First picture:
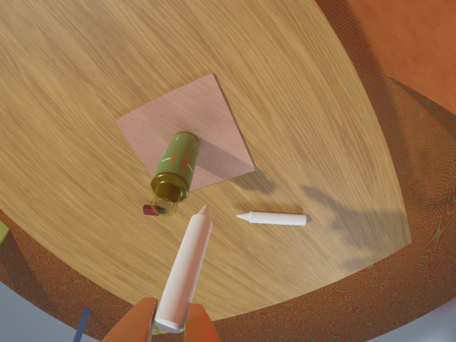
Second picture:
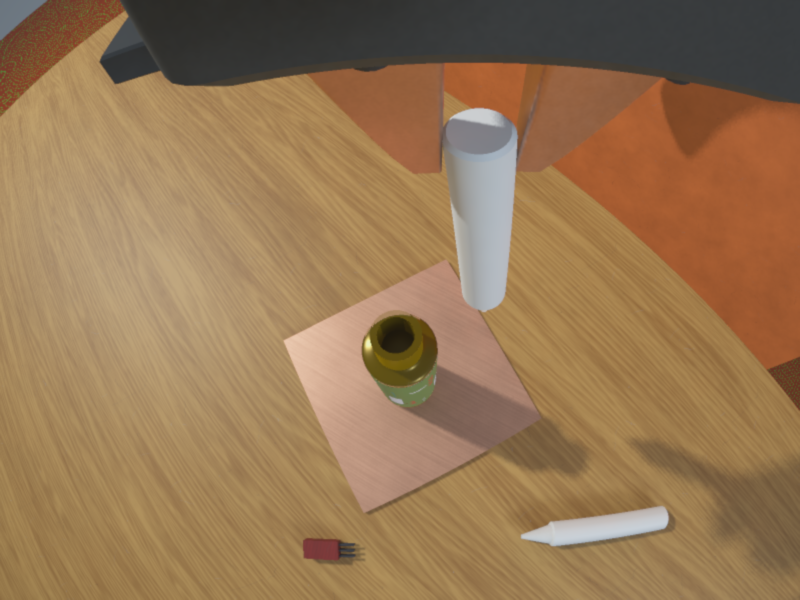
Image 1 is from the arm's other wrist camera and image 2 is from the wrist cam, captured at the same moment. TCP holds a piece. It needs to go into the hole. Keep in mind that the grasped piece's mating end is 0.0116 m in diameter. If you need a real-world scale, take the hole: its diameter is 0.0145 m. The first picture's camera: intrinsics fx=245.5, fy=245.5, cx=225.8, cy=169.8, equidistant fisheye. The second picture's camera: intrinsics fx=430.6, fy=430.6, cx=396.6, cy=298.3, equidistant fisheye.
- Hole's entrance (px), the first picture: [163, 207]
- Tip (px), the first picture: [207, 205]
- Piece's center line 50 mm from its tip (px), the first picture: [189, 260]
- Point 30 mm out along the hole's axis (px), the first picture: [153, 237]
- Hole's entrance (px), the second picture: [395, 335]
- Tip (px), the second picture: [483, 309]
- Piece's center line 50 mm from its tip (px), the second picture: [483, 241]
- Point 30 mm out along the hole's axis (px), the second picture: [388, 308]
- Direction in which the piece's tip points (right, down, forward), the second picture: [0.18, 0.39, 0.90]
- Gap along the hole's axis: 2.6 mm
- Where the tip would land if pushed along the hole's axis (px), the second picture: [482, 311]
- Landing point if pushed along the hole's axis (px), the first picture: [207, 202]

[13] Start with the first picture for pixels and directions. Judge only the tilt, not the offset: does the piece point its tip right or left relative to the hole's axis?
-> Right

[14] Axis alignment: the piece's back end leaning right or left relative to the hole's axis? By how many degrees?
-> Left, 6.9°

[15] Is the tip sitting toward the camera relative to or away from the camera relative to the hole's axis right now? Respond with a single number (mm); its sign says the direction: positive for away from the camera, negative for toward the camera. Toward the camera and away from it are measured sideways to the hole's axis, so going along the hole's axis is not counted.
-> -15.4

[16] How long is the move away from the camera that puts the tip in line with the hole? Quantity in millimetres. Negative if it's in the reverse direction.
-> 15.4

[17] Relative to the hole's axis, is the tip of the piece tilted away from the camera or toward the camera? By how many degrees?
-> Away, 1.0°

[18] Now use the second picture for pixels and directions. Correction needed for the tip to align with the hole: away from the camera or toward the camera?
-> Toward

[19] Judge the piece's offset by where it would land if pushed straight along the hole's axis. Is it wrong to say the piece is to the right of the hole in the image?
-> No

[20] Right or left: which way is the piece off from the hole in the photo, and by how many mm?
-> Right, 32.5 mm
